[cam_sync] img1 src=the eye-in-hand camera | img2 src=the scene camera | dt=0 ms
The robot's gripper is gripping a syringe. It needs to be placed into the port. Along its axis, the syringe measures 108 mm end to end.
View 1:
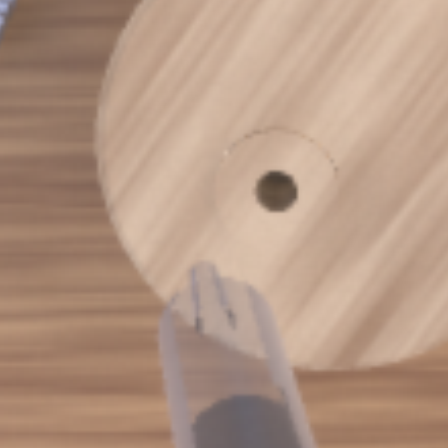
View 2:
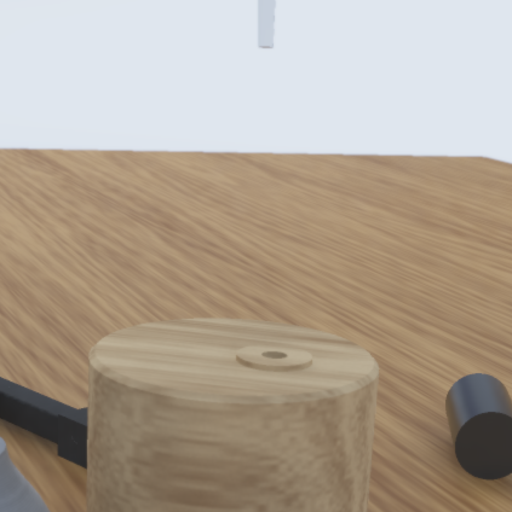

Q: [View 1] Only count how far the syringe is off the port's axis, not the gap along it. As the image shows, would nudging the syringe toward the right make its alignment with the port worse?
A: No

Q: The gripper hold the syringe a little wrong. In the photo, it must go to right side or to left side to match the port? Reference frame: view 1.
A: Right side

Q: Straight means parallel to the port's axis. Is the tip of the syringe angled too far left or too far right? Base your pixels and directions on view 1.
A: Too far left

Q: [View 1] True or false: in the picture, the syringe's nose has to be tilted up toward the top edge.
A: False

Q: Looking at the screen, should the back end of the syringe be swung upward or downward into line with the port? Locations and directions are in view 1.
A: upward

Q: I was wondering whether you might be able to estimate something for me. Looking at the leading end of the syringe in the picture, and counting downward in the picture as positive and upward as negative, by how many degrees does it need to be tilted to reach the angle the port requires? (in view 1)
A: +2°

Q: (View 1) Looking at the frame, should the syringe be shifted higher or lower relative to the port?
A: Lower

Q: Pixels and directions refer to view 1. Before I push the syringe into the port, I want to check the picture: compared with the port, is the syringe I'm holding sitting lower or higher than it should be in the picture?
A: higher

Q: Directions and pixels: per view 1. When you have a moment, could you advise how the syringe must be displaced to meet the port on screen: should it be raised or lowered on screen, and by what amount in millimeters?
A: Lowered, 8 mm
